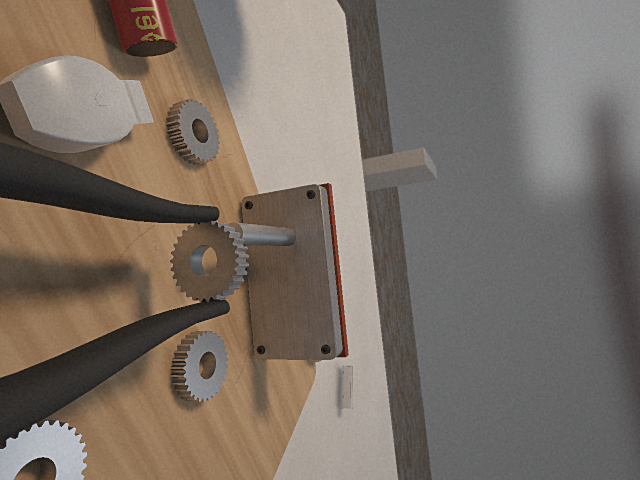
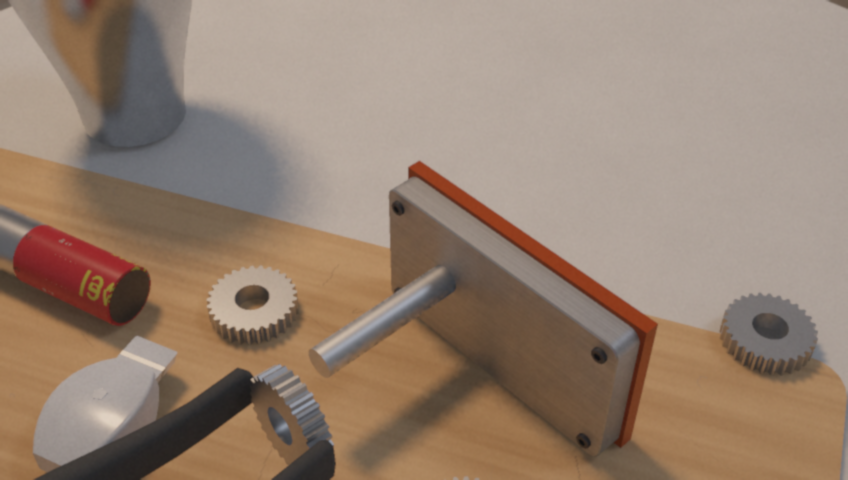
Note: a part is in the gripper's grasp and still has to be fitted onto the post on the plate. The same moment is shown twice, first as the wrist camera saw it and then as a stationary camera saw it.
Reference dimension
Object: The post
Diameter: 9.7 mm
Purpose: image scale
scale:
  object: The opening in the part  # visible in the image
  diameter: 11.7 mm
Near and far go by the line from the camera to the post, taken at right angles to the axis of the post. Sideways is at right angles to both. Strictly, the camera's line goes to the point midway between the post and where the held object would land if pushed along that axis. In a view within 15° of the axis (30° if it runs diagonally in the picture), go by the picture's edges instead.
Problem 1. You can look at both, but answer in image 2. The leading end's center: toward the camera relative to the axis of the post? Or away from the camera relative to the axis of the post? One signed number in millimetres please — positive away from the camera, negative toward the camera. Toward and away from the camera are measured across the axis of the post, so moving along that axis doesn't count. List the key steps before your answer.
Image 2: leading end at (301, 413), post at (319, 363)
Image 1: leading end at (214, 261), post at (233, 233)
Let g be the gap along the axis, d the offset away from image 2's camera, and s the offset downward in image 2
s ≈ 8.6 mm
In image 2 it looks 11.3 mm out along the axis: 0.93 g + 0.36 d - 0.01 s = 11.3
In image 1 it looks 6.2 mm out along the axis: 0.58 g + 0.74 d + 0.33 s = 6.2
Solving: g = 15.1 mm, d = -7.3 mm
=> -7.3

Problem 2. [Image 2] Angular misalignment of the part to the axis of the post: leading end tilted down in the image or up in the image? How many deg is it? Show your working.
Leading end at (301, 413)
10 mm back along its center line: (270, 431)
If it were straight, that would be at (271, 433)
The difference has a component of 2.6 px up in the image
At about 3.76 px/mm, that's 2.6 / 3.76 = 0.7 mm
Its tail end leans asin(0.7 / 10) = 4° that way, so its leading end points down in the image
=> Down, 4°
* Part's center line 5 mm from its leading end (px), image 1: (206, 260)
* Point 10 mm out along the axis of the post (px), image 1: (218, 232)
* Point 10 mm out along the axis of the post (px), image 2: (291, 382)
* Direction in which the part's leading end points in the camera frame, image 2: [0.76, -0.41, 0.50]
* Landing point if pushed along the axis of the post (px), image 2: (343, 383)
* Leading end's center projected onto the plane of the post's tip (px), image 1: (237, 260)

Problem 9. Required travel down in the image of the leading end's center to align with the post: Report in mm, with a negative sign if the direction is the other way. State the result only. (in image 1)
-11.0

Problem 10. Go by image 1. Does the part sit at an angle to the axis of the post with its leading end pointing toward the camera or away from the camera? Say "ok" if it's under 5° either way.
ok

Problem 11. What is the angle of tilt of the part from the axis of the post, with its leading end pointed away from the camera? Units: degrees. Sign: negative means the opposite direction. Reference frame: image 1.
3
